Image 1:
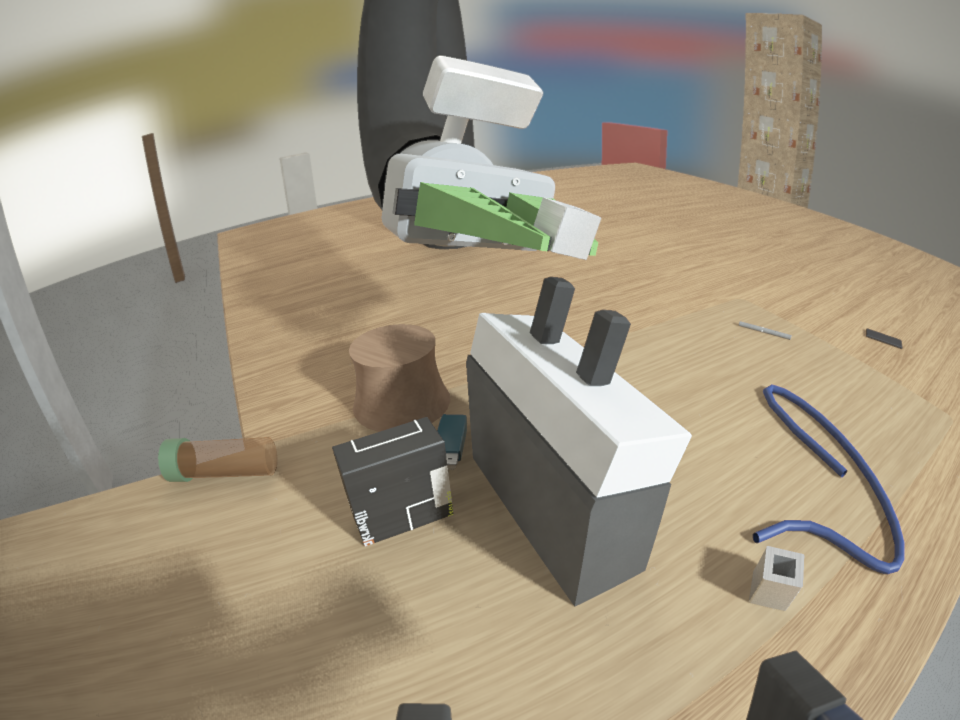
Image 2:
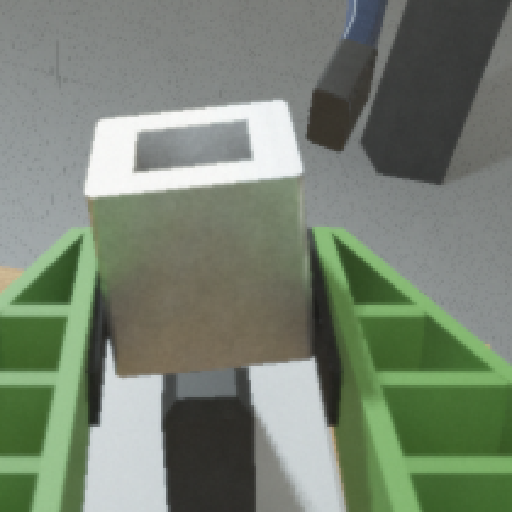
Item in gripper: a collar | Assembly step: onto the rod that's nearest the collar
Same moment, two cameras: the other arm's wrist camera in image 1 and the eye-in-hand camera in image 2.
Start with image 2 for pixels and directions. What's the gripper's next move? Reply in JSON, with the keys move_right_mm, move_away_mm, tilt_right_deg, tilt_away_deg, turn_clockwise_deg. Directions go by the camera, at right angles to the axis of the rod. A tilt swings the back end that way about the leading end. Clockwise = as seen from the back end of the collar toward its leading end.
{"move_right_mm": -1.0, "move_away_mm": 6.3, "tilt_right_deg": 4, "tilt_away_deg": -2, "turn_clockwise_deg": 0}

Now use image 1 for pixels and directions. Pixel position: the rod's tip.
(560, 279)

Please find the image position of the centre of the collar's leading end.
(557, 249)

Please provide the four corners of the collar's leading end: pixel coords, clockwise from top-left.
(528, 238), (563, 246), (587, 260), (551, 252)

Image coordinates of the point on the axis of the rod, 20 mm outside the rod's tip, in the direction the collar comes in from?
(572, 234)

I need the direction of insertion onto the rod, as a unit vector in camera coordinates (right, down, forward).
[-0.21, 0.89, 0.40]

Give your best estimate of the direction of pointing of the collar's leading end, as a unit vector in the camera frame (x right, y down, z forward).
[-0.28, 0.88, 0.39]

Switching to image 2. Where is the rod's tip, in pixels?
(205, 379)

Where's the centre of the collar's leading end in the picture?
(212, 320)

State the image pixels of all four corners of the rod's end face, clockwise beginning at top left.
(176, 364), (234, 362), (236, 395), (176, 398)

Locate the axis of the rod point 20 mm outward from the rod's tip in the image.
(198, 219)

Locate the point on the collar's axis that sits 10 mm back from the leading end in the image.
(202, 232)

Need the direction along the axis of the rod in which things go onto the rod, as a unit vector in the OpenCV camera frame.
[0.05, 0.89, 0.45]

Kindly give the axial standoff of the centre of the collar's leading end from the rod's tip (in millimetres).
11.6 mm

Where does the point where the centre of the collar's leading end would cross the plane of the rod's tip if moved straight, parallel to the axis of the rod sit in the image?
(216, 413)

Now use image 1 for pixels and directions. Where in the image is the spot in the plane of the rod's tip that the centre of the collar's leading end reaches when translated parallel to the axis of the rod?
(551, 274)

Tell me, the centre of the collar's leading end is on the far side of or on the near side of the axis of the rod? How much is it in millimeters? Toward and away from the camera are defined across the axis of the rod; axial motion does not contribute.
Far side, 4.5 mm
